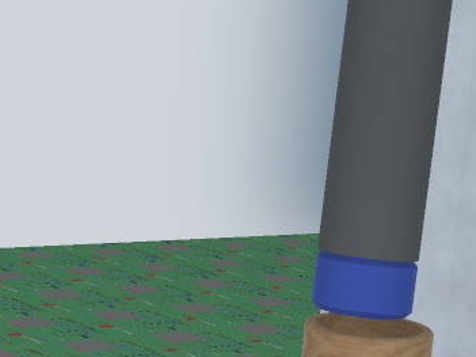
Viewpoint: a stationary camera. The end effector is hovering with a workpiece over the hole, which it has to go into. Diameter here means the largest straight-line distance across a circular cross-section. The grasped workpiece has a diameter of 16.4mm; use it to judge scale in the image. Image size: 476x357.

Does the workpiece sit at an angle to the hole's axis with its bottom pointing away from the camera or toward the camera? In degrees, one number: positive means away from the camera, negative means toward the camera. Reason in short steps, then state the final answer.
If it were straight, the workpiece would be seen about 79° from end-on
It's seen about 83° from end-on
Its top leans 83 - 79 = 4° away from the camera, so its bottom points toward the camera
Answer: -4
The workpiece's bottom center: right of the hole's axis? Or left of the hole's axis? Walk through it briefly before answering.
Bottom at (360, 311), hole at (369, 325)
Gap along the axis ≈ 2.0 mm
Pushed straight in, it lands at (359, 324)
Its miss has a component of 10.1 px left
Scale that way ≈ 6.21 px/mm
Offset = 10.1 / 6.21 = 1.6 mm
Answer: Left
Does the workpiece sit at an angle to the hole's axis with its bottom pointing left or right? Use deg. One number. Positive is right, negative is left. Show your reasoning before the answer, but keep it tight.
Bottom at (360, 311)
30 mm back along its center line: (384, 125)
If it were straight, that would be at (378, 125)
The difference has a component of 5.3 px right
At about 6.33 px/mm, that's 5.3 / 6.33 = 0.8 mm
Its top leans asin(0.8 / 30) = 2° that way, so its bottom points left
Answer: -2
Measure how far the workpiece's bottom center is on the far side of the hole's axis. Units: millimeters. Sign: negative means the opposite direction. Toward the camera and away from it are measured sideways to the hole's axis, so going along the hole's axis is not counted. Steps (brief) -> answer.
Bottom at (360, 311), hole at (369, 325)
Gap along the axis ≈ 2.0 mm
Pushed straight in, it lands at (359, 324)
Its miss has a component of 0.2 px away from the camera
Scale that way ≈ 1.26 px/mm
Offset = 0.2 / 1.26 = 0.2 mm
Answer: 0.2
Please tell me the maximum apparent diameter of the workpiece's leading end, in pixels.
89 px
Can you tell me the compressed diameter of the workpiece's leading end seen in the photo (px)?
11 px
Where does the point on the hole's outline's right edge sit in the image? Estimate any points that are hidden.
(423, 330)
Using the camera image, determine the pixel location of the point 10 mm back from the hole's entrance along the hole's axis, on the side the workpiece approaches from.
(375, 264)
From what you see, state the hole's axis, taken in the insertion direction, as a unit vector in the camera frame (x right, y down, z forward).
[-0.09, 0.98, 0.18]
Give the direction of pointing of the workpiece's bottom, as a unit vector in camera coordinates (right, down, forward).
[-0.12, 0.99, 0.10]
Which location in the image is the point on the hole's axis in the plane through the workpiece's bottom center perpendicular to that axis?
(370, 313)
